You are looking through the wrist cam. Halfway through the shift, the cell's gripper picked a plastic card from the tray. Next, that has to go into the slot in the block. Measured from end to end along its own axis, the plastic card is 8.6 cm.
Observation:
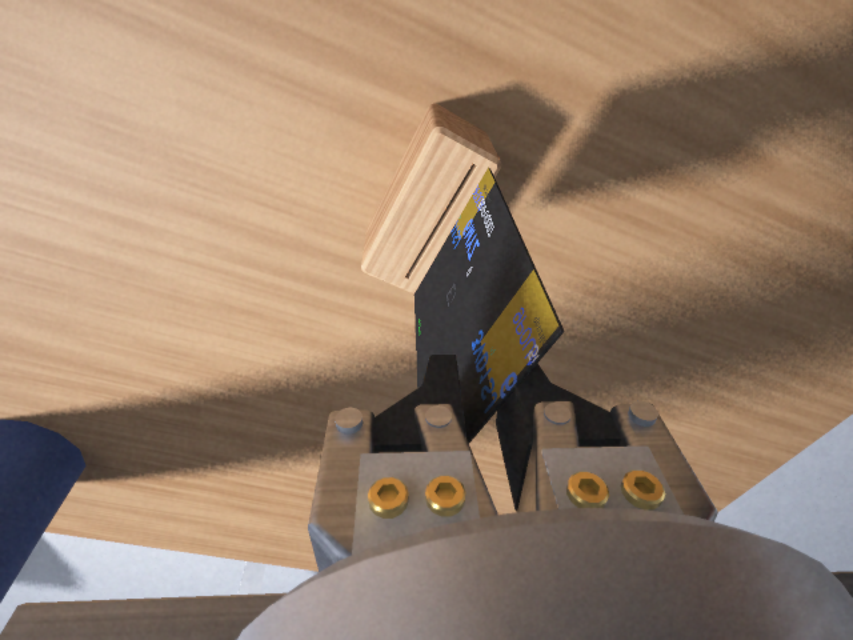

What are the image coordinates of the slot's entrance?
[438, 225]

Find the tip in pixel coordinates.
[449, 236]

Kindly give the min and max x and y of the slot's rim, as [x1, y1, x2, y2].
[406, 165, 475, 277]

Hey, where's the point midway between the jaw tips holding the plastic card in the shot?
[477, 391]

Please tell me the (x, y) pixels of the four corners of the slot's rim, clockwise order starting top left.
[472, 165], [475, 167], [409, 277], [406, 276]

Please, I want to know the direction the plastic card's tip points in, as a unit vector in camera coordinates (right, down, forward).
[-0.04, -0.59, 0.80]

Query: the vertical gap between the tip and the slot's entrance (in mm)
22

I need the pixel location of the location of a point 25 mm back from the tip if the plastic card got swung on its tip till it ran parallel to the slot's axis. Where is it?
[455, 273]

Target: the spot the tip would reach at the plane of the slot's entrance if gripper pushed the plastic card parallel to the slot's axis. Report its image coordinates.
[444, 210]

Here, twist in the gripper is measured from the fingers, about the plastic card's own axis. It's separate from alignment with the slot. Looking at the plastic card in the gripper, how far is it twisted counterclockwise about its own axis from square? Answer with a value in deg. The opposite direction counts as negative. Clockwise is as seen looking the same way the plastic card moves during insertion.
-27

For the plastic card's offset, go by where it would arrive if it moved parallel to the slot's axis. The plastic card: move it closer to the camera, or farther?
Farther

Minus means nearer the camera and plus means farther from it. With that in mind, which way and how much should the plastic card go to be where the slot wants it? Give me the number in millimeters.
+6 mm

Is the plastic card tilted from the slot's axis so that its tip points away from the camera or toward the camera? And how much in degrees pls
1 deg away

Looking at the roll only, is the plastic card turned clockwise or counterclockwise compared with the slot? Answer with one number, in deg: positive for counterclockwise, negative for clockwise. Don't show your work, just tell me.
1

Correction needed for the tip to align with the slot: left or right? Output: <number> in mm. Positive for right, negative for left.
-3
